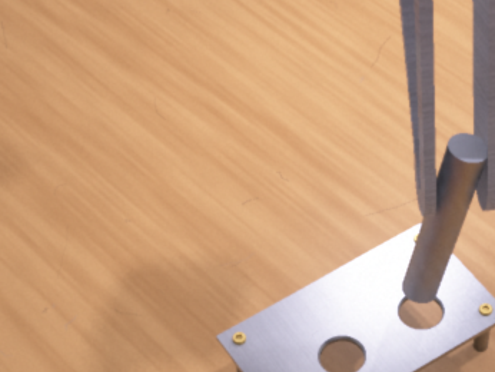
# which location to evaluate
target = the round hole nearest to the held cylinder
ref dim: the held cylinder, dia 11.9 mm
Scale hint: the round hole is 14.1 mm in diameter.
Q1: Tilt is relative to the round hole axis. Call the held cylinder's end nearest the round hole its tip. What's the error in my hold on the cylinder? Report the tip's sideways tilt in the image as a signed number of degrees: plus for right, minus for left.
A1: -10°
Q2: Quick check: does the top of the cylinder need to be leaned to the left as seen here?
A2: Yes.
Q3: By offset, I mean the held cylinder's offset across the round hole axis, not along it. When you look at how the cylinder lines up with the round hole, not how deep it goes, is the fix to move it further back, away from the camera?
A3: No
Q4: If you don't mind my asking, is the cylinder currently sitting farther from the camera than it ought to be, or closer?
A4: farther
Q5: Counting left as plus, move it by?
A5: -1 mm
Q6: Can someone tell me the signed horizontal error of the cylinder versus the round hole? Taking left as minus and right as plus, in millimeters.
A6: -1 mm
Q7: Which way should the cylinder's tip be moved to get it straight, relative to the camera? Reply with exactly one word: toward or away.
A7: away
